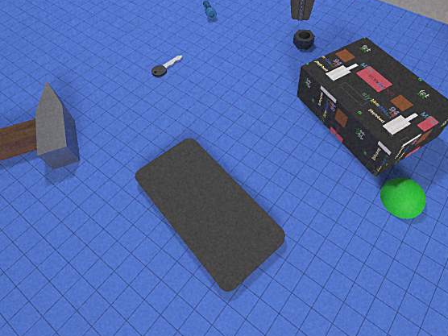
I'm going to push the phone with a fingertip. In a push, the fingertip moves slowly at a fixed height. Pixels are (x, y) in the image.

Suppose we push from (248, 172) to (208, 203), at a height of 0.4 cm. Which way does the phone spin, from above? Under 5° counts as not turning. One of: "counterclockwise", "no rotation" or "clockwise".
no rotation
